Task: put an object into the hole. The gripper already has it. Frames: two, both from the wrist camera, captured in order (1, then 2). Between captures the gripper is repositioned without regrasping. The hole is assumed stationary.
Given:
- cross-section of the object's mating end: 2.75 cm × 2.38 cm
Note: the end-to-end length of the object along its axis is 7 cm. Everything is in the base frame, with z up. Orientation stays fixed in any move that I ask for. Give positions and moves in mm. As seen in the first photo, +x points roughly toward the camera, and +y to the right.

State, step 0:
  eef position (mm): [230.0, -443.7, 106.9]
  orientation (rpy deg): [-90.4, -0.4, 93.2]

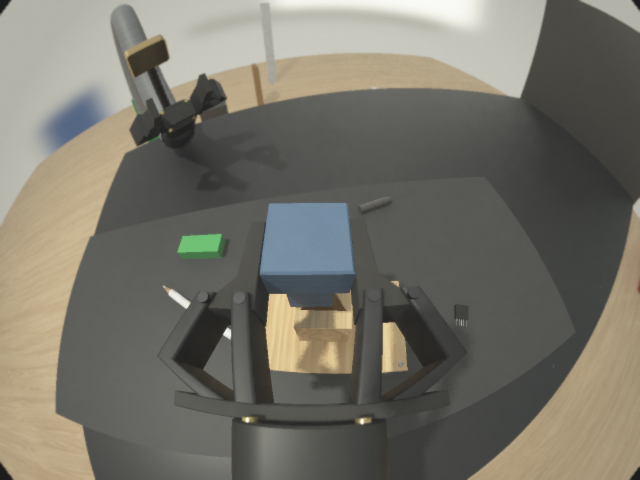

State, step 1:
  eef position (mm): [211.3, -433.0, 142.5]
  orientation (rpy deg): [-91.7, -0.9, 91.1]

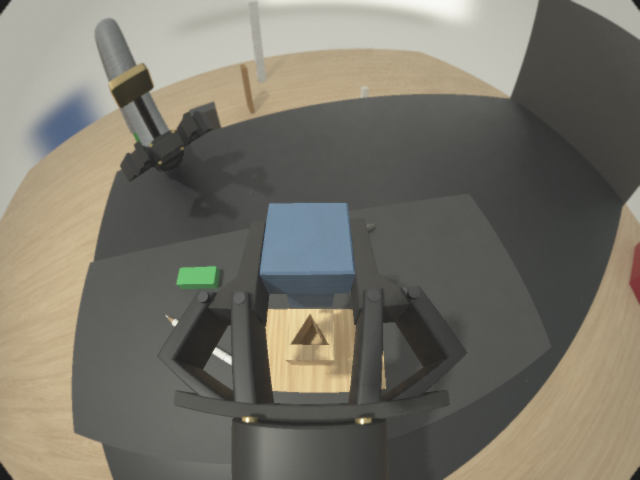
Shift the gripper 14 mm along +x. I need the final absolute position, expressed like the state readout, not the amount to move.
[225.3, -433.0, 142.5]
